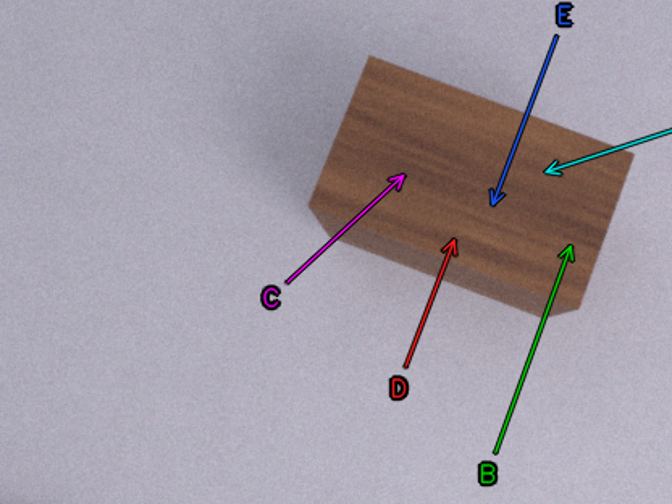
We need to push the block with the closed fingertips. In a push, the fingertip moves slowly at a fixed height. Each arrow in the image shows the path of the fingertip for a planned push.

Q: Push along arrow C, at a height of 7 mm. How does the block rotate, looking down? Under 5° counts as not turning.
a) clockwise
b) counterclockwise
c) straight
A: a
